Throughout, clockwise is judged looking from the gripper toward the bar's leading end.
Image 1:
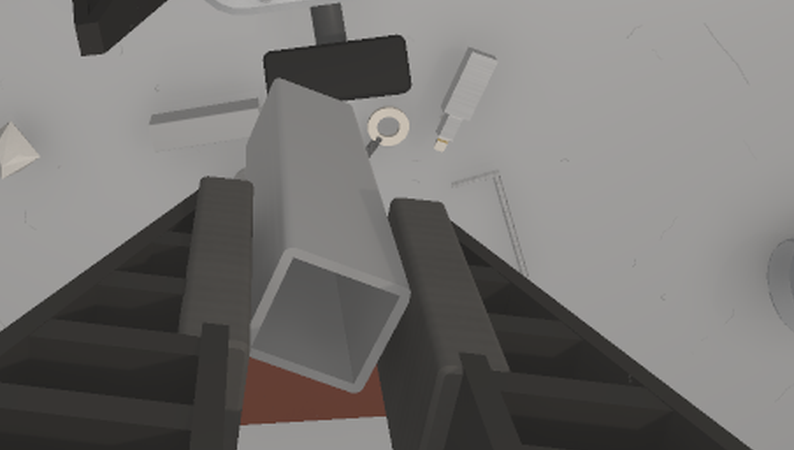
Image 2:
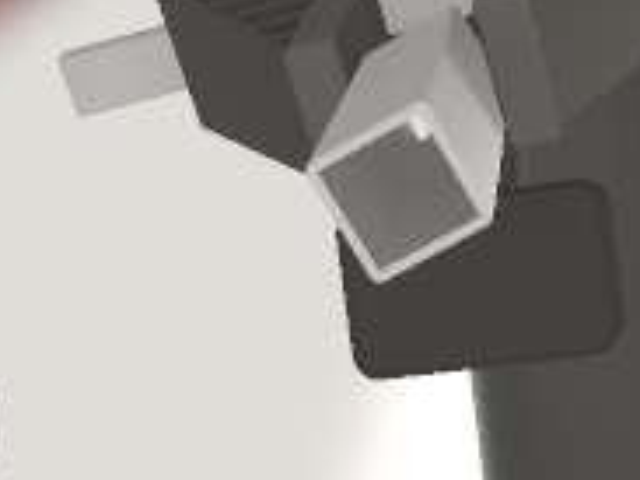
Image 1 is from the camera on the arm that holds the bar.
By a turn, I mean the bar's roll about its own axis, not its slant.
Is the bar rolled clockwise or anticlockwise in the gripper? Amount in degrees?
clockwise, 15.1°
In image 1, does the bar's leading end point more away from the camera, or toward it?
away
